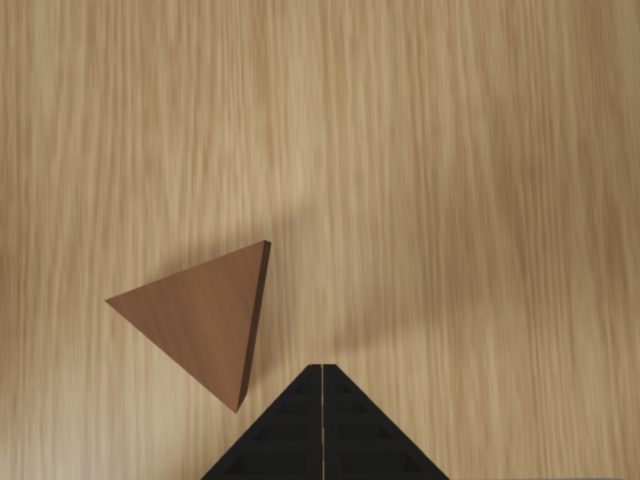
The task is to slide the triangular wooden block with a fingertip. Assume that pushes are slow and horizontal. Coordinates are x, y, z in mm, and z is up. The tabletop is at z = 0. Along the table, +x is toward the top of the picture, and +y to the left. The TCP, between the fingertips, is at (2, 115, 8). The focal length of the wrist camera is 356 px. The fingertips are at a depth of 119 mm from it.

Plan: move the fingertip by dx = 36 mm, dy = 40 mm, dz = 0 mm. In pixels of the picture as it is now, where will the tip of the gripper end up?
(205, 263)

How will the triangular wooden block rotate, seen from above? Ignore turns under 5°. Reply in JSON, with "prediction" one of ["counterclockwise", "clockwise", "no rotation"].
{"prediction": "counterclockwise"}

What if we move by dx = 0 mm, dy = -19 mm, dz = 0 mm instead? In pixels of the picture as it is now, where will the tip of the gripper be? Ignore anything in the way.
(378, 370)
